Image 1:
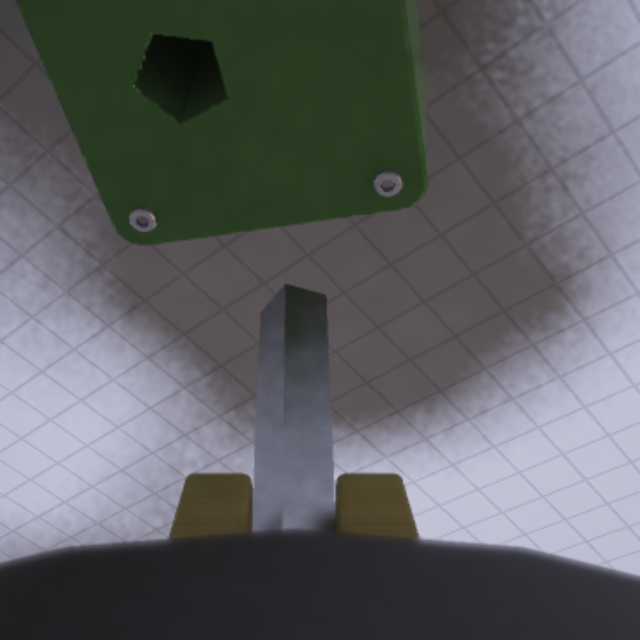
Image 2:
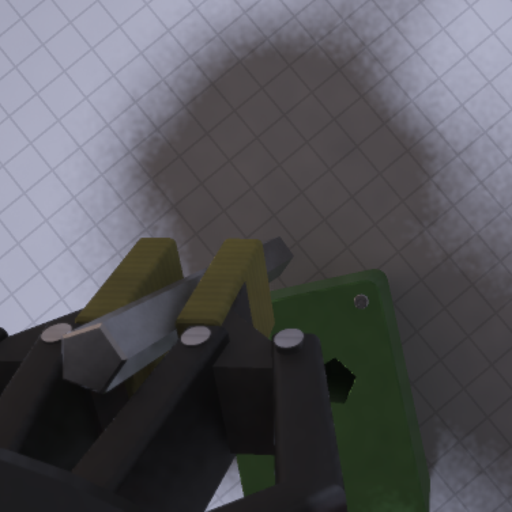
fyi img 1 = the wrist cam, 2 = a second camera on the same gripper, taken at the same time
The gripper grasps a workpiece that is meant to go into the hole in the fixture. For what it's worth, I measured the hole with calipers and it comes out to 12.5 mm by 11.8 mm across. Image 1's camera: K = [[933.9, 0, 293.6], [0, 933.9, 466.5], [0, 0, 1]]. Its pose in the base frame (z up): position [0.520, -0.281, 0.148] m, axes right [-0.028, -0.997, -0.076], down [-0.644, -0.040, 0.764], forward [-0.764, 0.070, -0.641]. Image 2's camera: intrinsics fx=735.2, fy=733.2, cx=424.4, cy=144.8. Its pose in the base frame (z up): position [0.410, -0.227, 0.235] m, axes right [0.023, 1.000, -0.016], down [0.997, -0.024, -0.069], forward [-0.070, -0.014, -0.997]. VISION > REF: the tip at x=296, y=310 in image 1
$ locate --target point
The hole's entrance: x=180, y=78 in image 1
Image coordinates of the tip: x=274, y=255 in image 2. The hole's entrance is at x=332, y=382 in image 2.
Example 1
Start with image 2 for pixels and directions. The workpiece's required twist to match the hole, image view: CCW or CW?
CCW

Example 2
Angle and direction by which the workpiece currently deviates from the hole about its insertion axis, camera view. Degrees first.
12° clockwise

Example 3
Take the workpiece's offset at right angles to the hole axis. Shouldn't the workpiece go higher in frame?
No

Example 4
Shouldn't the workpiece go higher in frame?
No

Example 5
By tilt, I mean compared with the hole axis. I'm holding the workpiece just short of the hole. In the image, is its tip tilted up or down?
Up

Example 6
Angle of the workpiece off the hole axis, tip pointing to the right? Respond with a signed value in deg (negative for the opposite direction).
+4

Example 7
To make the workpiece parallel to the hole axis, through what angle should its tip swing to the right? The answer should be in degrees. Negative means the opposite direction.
-4

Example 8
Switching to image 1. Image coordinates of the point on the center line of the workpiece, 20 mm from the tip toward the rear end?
x=296, y=395

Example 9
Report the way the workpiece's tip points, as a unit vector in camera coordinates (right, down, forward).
[0.00, -0.71, 0.71]

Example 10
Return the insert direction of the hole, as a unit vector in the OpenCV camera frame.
[0.08, -0.76, 0.64]

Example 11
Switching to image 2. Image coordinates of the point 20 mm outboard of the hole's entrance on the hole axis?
x=321, y=402

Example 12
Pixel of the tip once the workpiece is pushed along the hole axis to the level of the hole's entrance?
x=277, y=254

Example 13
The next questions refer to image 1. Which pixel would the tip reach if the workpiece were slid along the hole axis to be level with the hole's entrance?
x=298, y=291
